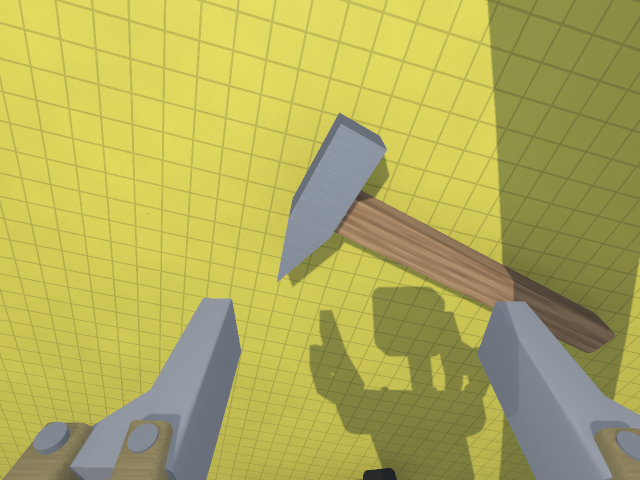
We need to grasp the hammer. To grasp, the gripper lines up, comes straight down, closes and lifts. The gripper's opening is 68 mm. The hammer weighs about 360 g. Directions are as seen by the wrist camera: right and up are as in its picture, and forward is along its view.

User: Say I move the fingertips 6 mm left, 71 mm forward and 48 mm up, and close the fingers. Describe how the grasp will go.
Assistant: It's held firmly, and lifts cleanly.

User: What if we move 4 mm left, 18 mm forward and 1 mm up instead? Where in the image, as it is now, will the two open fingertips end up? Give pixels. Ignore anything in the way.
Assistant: [238, 308] and [446, 311]

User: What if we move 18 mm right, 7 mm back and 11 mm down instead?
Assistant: [299, 378] and [570, 382]
